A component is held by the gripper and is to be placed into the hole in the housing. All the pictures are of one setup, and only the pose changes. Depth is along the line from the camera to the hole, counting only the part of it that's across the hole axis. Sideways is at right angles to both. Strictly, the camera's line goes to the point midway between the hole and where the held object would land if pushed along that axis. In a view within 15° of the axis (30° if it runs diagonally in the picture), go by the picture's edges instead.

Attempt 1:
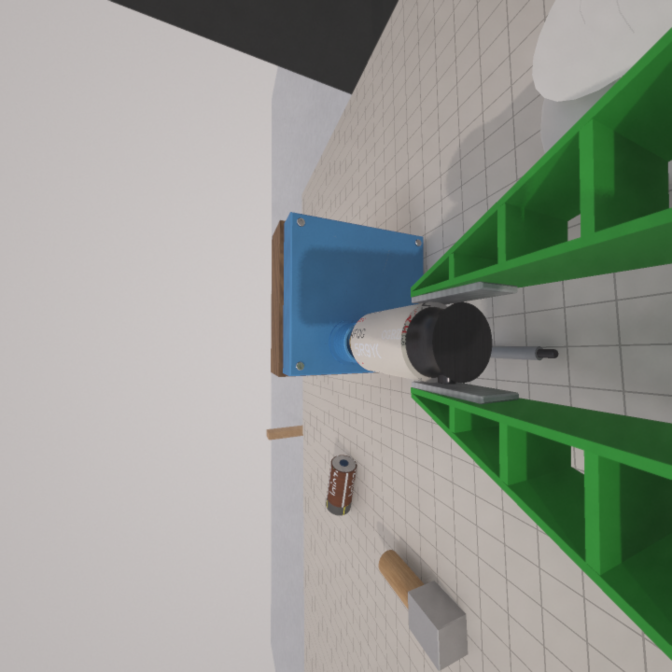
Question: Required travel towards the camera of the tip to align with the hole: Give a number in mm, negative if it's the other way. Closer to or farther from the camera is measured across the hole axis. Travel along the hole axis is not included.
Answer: 0

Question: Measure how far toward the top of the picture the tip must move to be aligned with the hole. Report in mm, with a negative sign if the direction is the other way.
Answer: 0

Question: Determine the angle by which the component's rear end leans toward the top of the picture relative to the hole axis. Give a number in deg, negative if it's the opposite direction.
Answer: 0

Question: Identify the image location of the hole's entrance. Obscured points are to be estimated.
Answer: [363, 342]

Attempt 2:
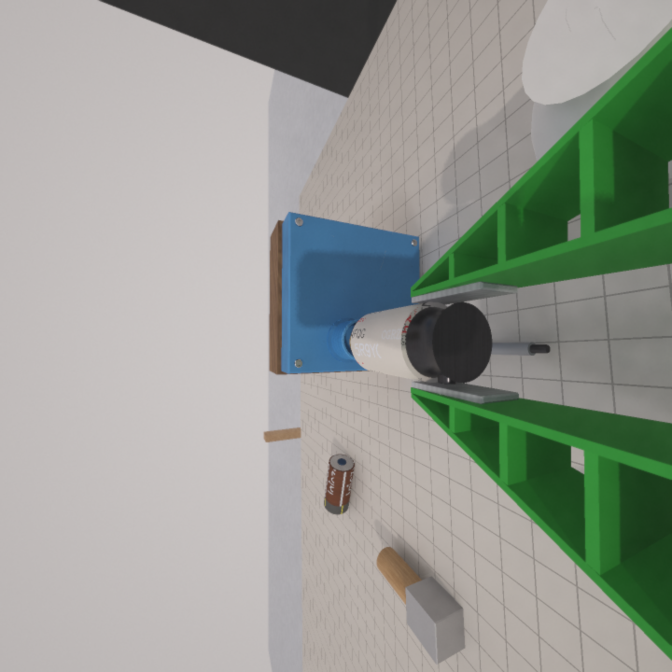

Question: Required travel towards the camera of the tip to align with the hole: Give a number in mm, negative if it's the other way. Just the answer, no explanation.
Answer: 0

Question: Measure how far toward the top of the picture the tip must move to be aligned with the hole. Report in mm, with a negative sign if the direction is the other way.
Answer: 1

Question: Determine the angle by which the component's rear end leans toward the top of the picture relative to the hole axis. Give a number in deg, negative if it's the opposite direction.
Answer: -1

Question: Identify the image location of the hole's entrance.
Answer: [360, 339]

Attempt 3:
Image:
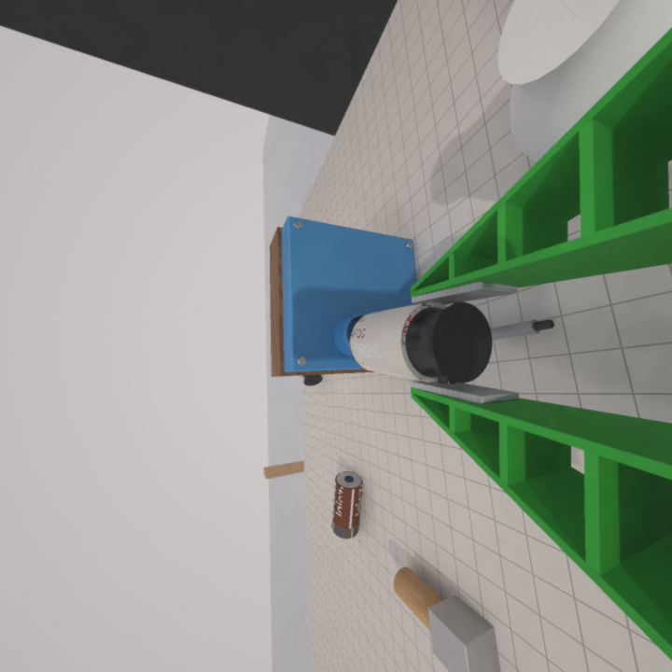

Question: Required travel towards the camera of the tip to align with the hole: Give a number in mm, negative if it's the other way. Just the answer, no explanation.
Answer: -2

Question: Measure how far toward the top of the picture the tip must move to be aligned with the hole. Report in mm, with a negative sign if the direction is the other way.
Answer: 4

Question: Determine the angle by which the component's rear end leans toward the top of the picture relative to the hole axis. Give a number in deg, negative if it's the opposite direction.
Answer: -7

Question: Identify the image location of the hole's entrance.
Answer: [363, 333]

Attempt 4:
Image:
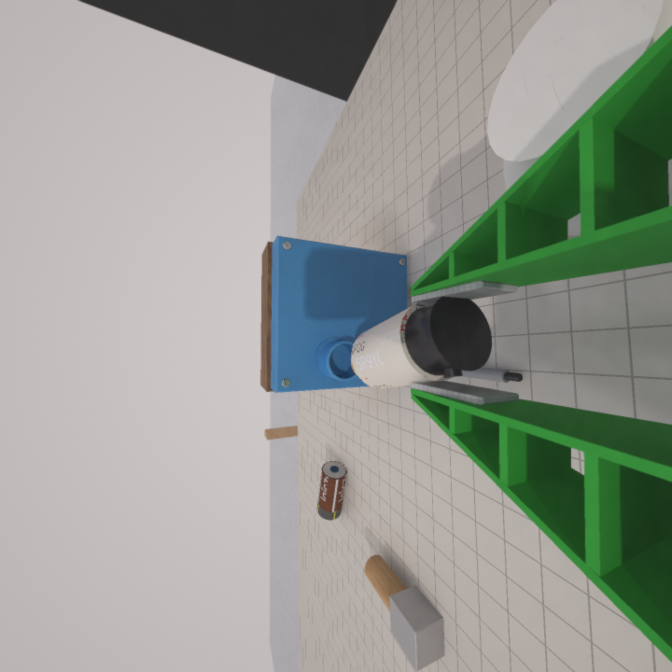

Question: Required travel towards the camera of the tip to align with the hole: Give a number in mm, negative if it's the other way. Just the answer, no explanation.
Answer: 5

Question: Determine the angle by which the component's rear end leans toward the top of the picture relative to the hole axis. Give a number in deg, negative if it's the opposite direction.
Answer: 13

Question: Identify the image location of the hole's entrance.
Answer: [345, 361]

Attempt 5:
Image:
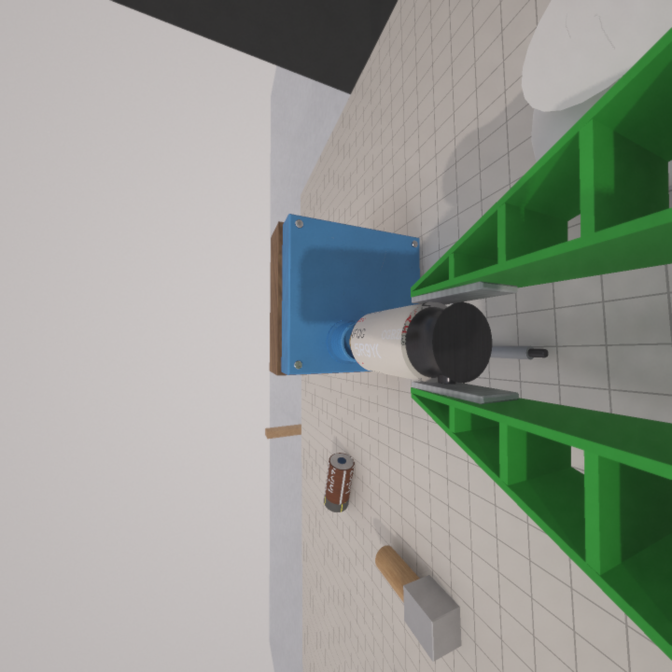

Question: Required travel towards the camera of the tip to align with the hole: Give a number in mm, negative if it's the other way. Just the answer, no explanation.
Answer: 0

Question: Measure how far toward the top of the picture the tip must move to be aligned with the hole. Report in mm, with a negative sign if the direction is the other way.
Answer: 0

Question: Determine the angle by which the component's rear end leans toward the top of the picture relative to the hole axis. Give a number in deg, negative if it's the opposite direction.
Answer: 0

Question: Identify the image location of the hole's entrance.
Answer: [360, 341]

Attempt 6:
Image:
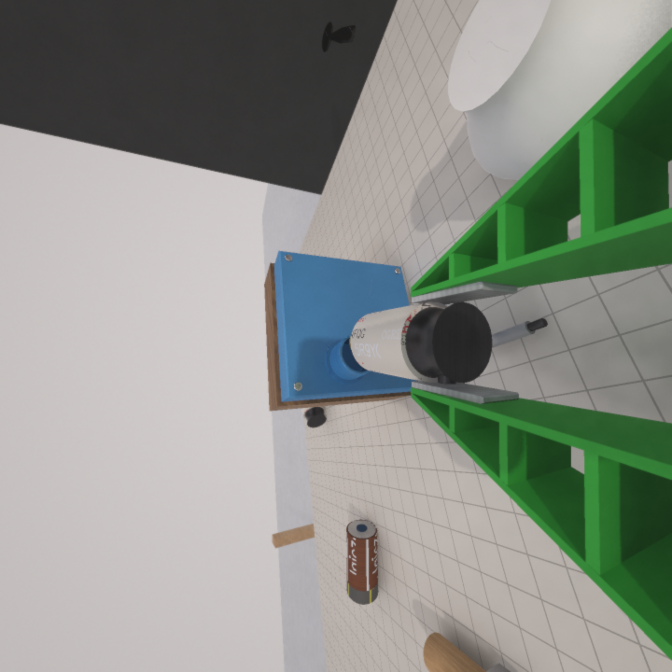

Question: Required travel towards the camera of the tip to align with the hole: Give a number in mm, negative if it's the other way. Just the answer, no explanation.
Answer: 4

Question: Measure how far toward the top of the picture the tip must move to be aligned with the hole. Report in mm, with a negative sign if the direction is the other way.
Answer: -4

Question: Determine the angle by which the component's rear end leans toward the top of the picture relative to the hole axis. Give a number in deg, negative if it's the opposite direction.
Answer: -16

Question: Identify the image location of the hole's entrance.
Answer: [359, 353]

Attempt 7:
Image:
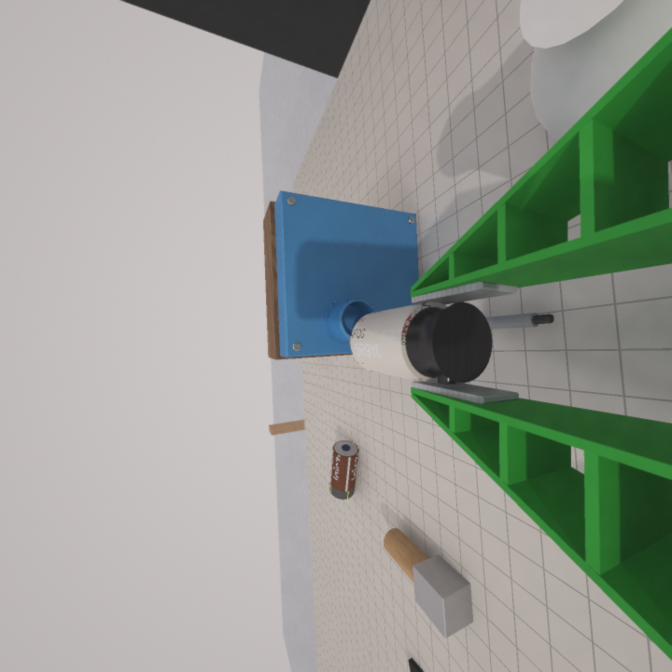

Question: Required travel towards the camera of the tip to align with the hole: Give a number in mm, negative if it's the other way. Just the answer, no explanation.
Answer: 1

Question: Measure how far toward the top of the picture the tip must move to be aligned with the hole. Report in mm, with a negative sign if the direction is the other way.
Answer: 12

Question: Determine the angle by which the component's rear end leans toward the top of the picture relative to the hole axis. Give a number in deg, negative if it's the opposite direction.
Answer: 0

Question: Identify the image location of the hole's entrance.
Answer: [359, 319]

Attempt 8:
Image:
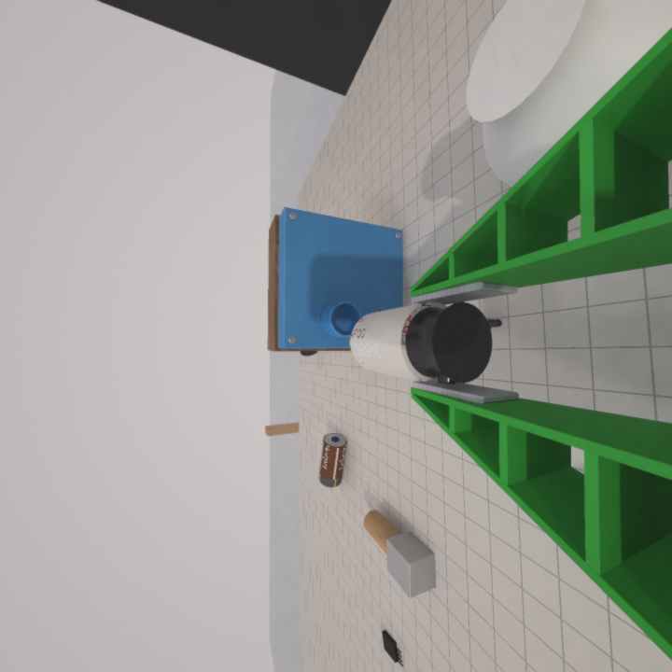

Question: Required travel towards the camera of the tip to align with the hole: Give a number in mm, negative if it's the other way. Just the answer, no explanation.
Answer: -3

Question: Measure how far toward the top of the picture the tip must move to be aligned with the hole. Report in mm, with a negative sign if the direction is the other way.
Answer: 14

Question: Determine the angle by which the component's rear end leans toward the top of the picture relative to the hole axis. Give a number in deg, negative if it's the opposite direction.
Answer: 0

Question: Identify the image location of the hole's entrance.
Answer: [346, 319]
